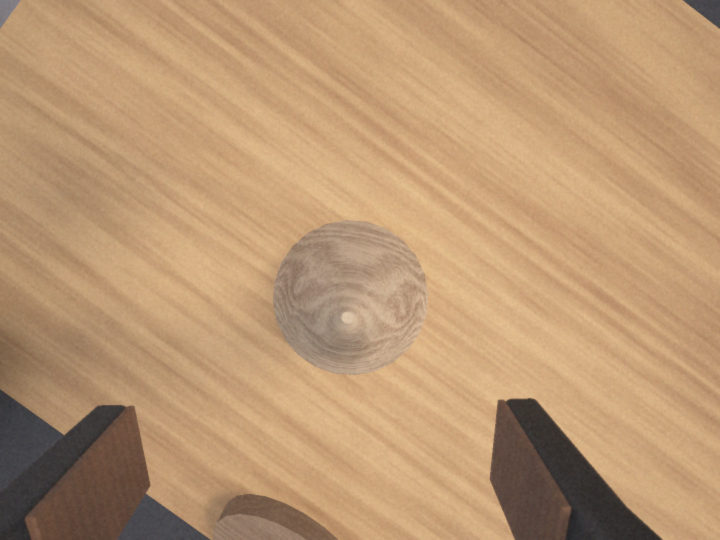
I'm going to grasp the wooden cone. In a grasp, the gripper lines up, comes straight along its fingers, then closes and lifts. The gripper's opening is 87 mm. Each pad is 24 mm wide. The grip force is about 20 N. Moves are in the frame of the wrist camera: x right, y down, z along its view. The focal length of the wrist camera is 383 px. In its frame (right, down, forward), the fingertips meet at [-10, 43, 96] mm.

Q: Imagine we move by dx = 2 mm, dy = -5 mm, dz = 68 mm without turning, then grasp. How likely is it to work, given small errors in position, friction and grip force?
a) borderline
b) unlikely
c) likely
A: b

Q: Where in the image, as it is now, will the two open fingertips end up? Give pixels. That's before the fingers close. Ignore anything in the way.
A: [238, 361] and [441, 358]
